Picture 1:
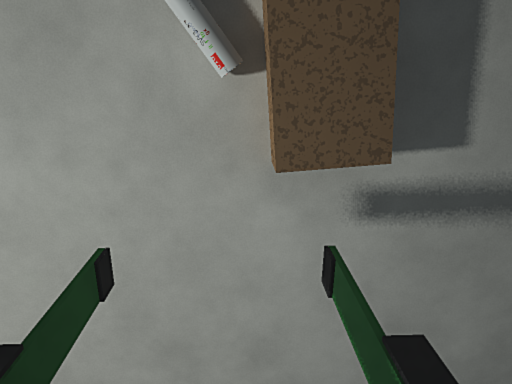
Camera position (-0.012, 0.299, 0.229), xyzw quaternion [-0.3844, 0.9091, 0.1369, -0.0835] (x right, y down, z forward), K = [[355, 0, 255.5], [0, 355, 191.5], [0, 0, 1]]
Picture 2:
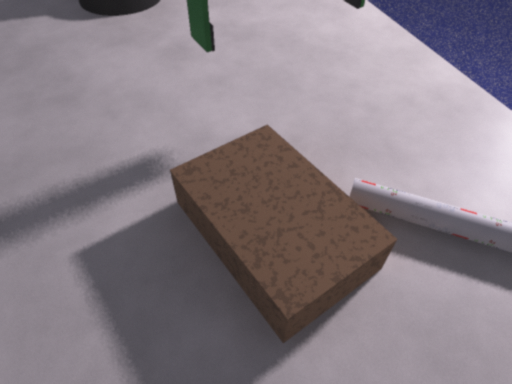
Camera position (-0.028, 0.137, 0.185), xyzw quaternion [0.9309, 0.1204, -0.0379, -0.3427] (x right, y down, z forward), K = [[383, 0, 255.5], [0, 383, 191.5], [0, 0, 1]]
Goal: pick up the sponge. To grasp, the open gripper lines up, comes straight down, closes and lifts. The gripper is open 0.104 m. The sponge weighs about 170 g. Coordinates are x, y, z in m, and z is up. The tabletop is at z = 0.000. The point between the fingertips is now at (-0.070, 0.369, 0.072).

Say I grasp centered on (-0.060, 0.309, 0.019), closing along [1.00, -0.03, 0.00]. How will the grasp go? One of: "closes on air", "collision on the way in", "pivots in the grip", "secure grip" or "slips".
slips
